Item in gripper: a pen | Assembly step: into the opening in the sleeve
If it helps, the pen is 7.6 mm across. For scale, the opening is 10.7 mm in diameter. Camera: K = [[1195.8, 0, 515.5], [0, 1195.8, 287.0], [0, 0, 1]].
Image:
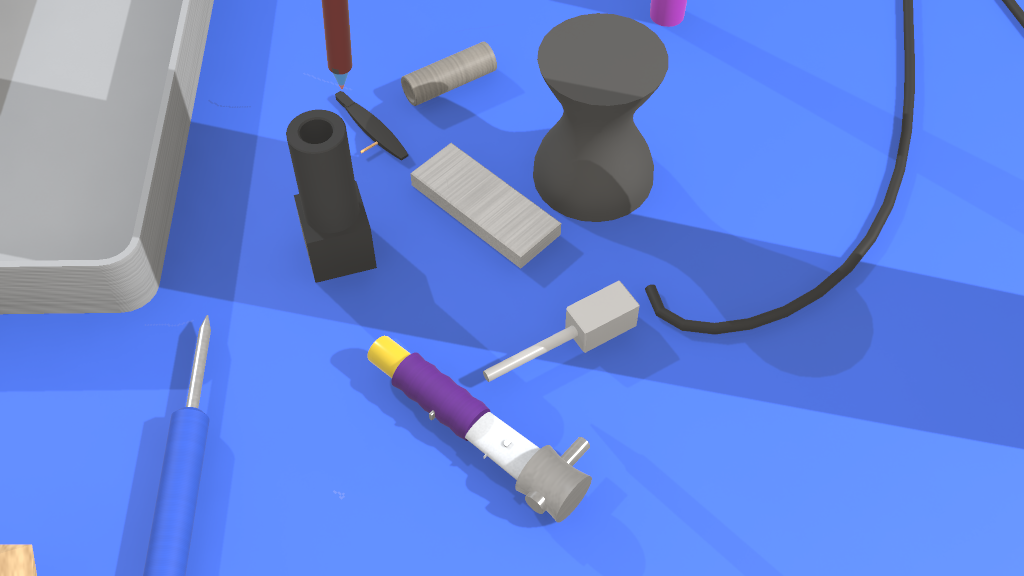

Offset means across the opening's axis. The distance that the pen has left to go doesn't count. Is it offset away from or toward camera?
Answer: Away

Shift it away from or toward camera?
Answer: Toward

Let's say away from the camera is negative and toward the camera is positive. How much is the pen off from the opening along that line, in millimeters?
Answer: -8.4 mm

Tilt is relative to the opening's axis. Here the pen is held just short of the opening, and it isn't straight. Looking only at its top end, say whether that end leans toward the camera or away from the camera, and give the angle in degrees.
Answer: Toward the camera, 6°

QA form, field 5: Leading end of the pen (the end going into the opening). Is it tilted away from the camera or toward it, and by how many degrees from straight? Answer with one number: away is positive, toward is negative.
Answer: 6°

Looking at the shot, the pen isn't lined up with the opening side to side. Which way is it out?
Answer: Right

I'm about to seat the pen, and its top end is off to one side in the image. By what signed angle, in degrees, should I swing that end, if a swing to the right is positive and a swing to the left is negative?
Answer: -3°

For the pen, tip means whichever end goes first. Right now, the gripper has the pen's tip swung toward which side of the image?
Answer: Left
